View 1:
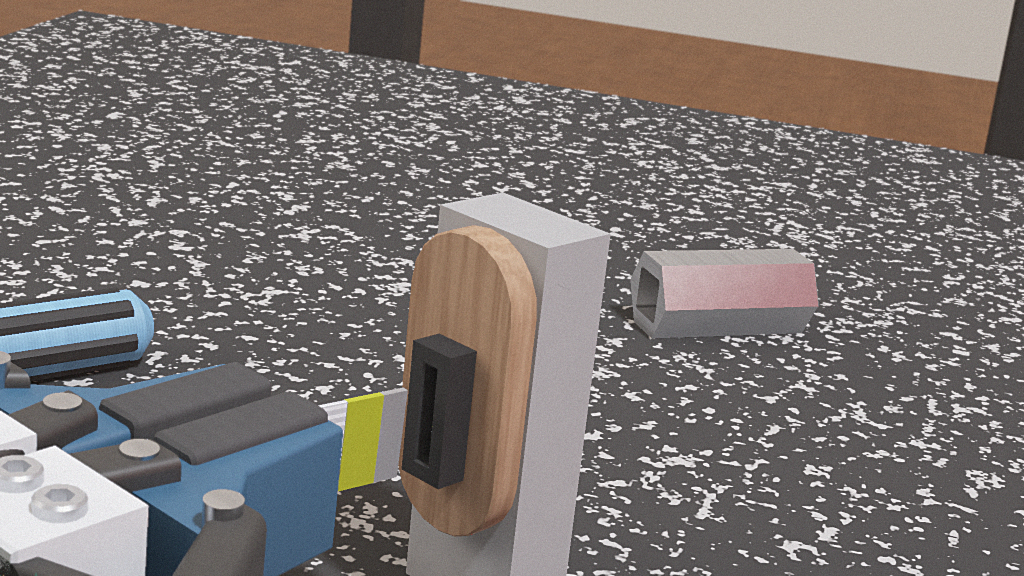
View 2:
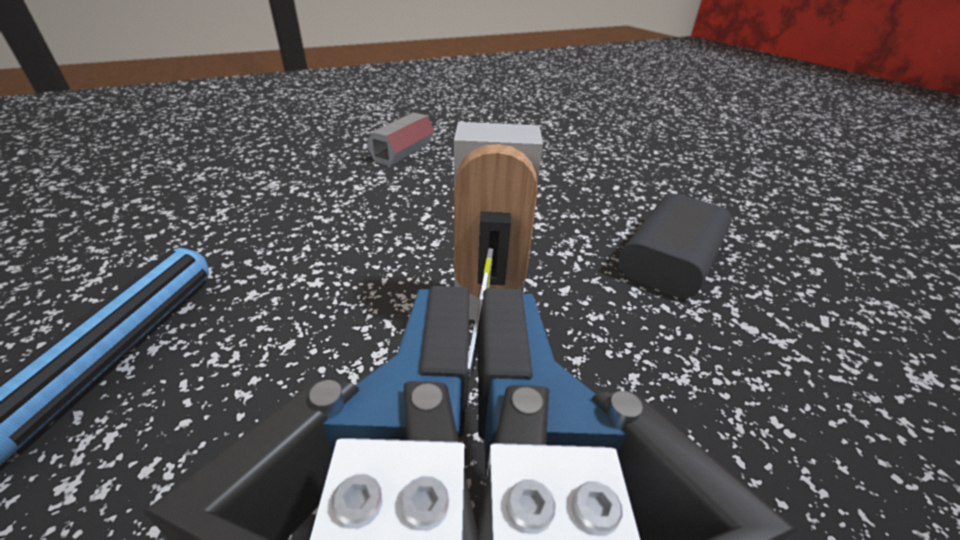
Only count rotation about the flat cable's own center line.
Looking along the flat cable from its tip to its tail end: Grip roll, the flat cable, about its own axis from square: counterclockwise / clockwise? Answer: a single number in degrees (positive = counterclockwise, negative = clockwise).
0
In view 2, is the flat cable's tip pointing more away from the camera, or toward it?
Away
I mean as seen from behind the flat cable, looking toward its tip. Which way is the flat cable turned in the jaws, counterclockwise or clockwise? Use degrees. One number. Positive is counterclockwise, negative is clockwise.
0
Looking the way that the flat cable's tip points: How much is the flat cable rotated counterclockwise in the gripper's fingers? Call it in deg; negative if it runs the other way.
0
